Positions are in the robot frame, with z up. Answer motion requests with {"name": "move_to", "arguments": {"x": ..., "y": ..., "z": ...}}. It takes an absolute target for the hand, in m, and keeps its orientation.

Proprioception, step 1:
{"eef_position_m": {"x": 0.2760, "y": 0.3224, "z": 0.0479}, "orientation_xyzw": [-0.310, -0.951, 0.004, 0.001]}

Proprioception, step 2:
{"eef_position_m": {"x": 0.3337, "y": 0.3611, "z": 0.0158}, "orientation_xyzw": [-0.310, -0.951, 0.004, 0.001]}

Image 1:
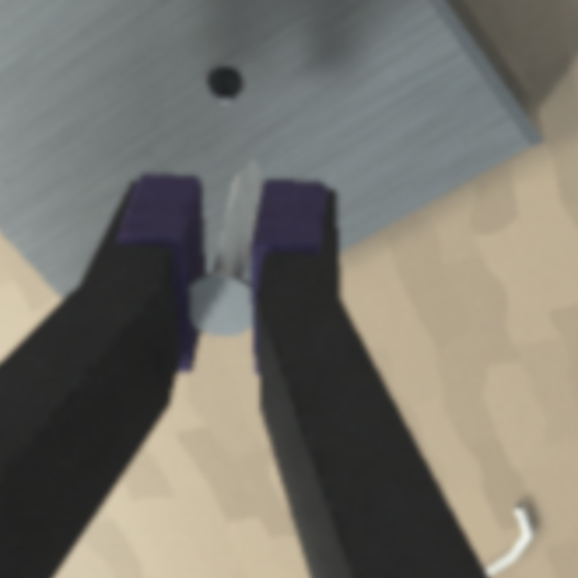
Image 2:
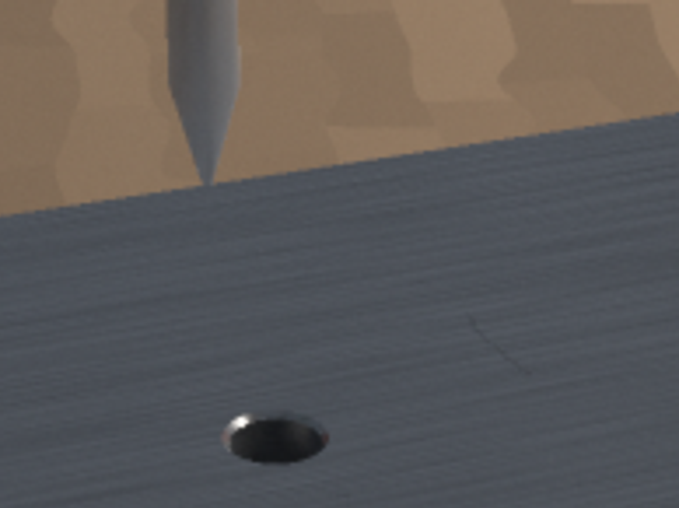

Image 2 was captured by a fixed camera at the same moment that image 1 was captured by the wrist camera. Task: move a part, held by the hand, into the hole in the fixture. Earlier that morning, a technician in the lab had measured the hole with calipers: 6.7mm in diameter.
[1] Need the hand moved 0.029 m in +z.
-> {"name": "move_to", "arguments": {"x": 0.3337, "y": 0.3611, "z": 0.0448}}
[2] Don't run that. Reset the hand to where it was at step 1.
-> {"name": "move_to", "arguments": {"x": 0.2760, "y": 0.3224, "z": 0.0479}}
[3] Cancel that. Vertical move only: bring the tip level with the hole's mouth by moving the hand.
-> {"name": "move_to", "arguments": {"x": 0.3337, "y": 0.3611, "z": 0.0004}}
